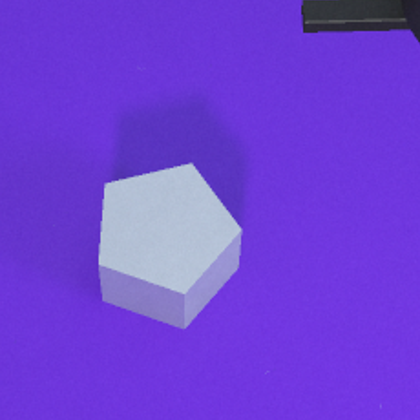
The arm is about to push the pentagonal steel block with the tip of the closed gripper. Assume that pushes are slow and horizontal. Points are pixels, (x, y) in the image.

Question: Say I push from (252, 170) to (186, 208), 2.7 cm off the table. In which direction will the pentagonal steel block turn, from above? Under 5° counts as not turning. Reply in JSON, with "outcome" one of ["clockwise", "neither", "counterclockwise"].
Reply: {"outcome": "counterclockwise"}
